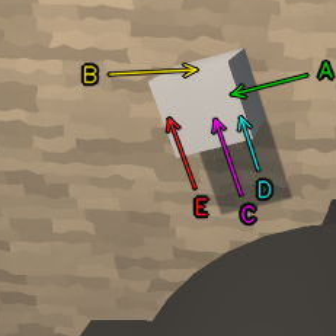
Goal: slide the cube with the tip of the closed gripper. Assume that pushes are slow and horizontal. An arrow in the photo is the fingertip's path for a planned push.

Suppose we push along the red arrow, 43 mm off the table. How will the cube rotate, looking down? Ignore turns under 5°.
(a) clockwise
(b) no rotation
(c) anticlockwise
a
